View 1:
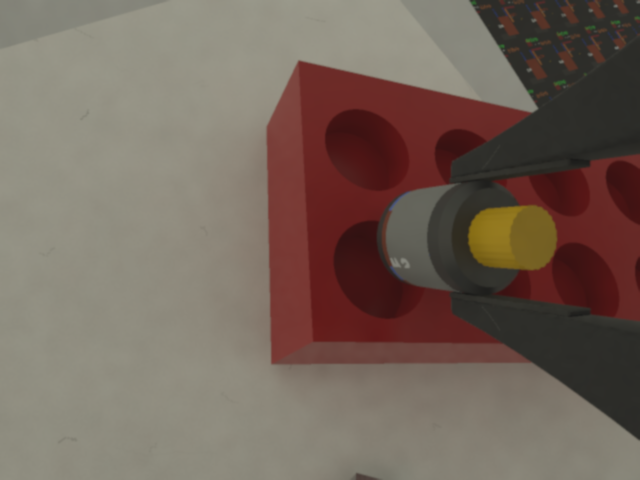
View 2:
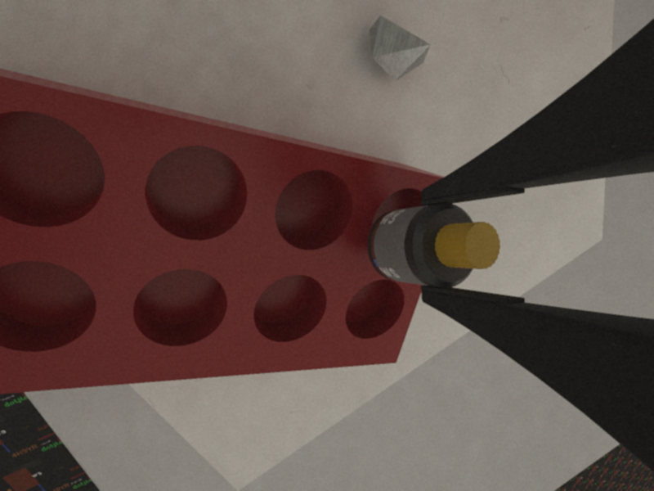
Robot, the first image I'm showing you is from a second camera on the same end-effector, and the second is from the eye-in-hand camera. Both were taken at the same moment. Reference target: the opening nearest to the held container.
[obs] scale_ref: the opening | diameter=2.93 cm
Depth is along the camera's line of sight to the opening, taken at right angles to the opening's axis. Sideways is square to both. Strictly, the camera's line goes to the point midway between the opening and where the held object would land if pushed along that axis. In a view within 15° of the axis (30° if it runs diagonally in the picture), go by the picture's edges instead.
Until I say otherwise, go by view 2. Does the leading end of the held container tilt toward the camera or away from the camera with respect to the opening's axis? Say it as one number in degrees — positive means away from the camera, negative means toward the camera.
10

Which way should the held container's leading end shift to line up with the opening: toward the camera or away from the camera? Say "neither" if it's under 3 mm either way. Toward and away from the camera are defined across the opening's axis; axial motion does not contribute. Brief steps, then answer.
View 2: leading end at (394, 245), opening at (403, 224)
View 1: leading end at (414, 237), opening at (381, 267)
Let g be the gap along the axis, d the offset away from view 2's camera, and s the offset downward in view 2
s ≈ 8.8 mm
In view 2 it looks 1.3 mm out along the axis: 0.65 g + 0.76 d - 0.03 s = 1.3
In view 1 it looks 12.4 mm out along the axis: 0.56 g - 0.51 d + 0.65 s = 12.4
Solving: g = 7.8 mm, d = -4.6 mm
So: away

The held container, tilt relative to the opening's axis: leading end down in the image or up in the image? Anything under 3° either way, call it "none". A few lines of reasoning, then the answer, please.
Leading end at (394, 245)
30 mm back along its center line: (451, 245)
If it were straight, that would be at (448, 280)
The difference has a component of 32.0 px up in the image
At about 3.28 px/mm, that's 32.0 / 3.28 = 9.8 mm
Its rear end leans asin(9.8 / 30) = 19° that way, so its leading end points down in the image
So: down

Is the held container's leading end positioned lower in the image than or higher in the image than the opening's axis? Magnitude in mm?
lower, 8.8 mm
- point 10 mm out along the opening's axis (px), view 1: (398, 256)
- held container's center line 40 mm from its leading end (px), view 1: (525, 237)
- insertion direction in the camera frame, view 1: [-0.36, 0.37, 0.86]
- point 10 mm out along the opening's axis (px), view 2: (418, 232)
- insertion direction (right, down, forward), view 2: [-0.40, -0.37, 0.84]
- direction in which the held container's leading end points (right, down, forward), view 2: [-0.41, 0.00, 0.91]
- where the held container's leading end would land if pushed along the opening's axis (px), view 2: (383, 238)
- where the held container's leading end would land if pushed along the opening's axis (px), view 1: (400, 247)

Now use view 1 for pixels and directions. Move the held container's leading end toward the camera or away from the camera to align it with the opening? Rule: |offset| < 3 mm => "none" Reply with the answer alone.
toward

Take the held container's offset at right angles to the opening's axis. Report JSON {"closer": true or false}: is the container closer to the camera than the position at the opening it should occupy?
{"closer": false}

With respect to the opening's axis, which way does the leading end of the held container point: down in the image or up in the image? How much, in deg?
up, 19°
